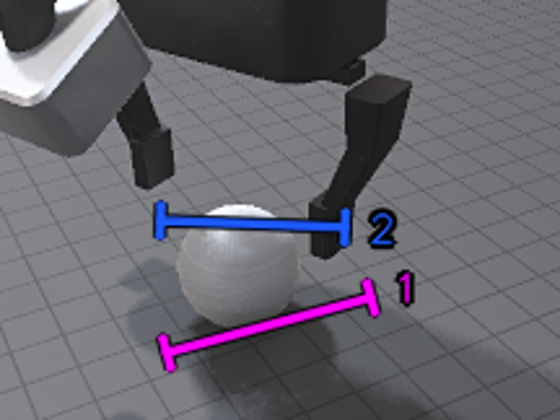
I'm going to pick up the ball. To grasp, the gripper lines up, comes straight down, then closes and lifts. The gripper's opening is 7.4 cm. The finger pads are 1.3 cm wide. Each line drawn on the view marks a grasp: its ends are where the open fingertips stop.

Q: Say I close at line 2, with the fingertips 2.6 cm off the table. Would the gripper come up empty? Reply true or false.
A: true
